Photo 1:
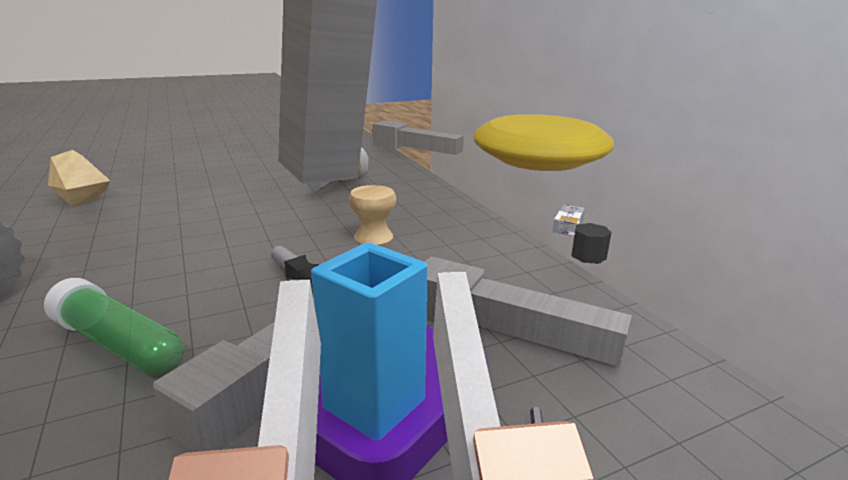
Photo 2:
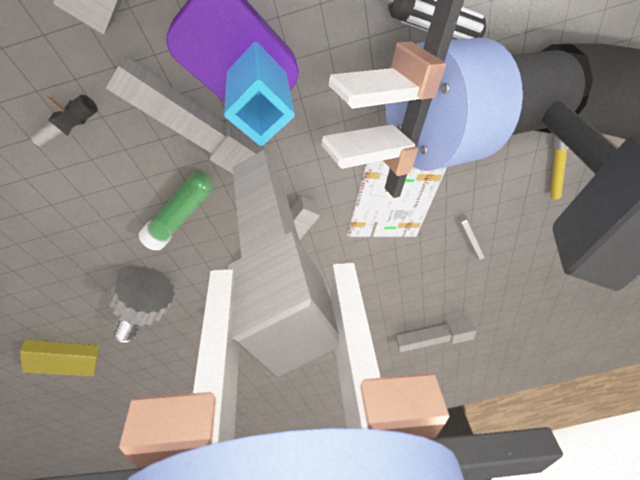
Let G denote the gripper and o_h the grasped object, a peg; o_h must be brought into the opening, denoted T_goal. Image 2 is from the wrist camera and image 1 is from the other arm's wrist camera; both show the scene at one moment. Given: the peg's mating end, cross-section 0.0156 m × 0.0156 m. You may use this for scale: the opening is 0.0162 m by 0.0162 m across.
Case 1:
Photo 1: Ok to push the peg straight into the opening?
Not yet. Tilt the peg's rear end 8 degrees left and 4 degrees away from the camera, pivoting on its leading end. Twist it 17 degrees counterclockwise, as seen from its rear end. Shift the peg 12.8 mm right and 3.0 mm towards the camera. Then guide it straight in.
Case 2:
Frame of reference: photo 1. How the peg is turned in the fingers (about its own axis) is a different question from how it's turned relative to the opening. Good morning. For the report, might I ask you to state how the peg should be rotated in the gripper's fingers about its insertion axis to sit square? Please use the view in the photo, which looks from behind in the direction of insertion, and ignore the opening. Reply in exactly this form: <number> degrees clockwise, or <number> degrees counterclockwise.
27 degrees clockwise
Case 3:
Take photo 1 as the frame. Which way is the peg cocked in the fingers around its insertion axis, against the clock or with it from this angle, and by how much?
Against the clock, 27°
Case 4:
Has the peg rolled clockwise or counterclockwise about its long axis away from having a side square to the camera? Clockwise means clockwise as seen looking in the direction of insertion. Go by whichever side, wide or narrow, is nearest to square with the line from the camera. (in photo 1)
Counterclockwise
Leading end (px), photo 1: (317, 169)
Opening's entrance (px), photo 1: (370, 266)
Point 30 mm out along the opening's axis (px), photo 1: (366, 164)
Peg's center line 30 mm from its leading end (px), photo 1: (326, 51)
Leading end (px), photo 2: (257, 172)
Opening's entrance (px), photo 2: (260, 115)
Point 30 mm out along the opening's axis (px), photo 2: (262, 149)
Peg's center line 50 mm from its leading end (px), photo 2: (270, 238)
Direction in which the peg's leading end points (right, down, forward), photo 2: [-0.22, -0.60, 0.77]
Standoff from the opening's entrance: 28.2 mm
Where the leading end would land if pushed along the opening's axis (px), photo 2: (255, 139)
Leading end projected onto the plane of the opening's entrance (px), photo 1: (324, 264)
